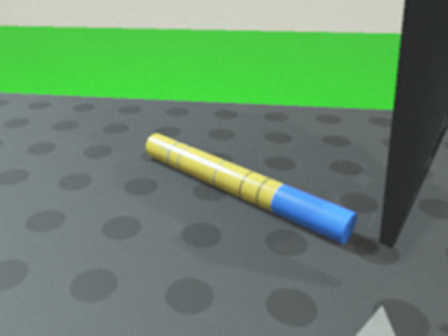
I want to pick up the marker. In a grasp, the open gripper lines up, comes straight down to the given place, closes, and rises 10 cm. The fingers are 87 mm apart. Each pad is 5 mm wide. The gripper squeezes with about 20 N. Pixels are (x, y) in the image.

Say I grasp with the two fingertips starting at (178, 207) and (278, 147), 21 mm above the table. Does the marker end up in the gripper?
No
